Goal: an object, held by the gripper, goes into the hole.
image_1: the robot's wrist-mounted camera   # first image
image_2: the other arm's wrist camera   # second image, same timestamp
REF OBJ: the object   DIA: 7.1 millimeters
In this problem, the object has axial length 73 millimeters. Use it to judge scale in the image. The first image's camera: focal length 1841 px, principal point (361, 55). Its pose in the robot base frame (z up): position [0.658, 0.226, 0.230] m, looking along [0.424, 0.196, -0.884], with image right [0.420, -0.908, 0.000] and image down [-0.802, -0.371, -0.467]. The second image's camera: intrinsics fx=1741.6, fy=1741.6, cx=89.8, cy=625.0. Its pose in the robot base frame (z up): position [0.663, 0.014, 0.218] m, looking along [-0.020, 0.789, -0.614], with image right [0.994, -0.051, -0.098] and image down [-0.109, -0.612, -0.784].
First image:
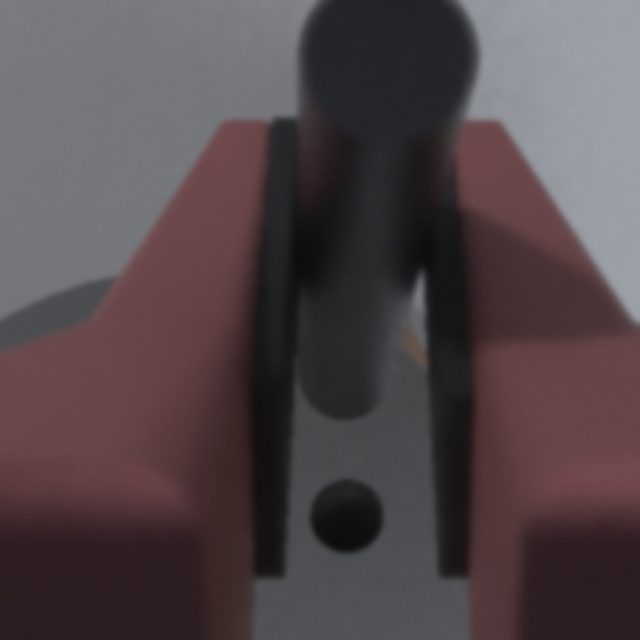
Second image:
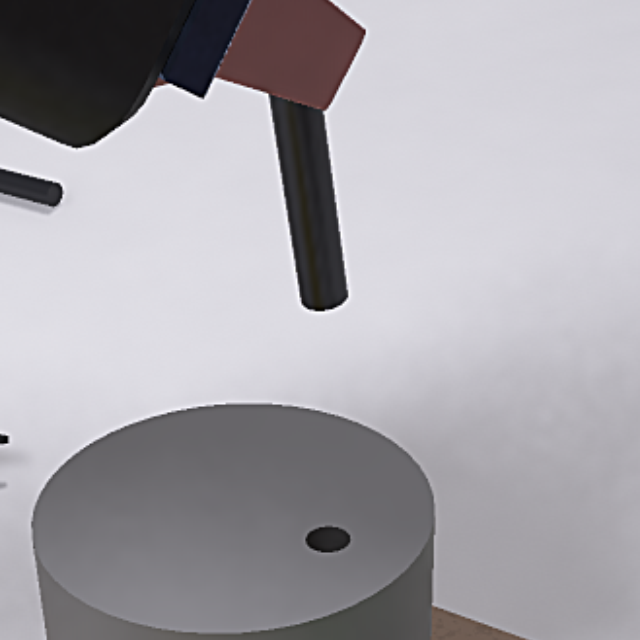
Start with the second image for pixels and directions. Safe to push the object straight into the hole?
Not yet. Swing the object's top 6° to the right and 6° away from the viewer, pivoting on its lower end. Then slide it straight in.
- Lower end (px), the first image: (344, 373)
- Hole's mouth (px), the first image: (346, 516)
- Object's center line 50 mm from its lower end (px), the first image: (367, 207)
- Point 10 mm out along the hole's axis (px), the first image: (346, 489)
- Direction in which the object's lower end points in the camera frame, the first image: [-0.03, 0.33, 0.94]
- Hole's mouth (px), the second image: (328, 539)
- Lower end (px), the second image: (324, 297)
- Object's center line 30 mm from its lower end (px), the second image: (297, 114)
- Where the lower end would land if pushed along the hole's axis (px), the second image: (328, 539)
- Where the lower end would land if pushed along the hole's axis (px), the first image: (348, 516)
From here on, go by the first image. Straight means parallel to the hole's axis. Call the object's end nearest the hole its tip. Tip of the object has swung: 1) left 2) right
1
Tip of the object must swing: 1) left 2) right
2
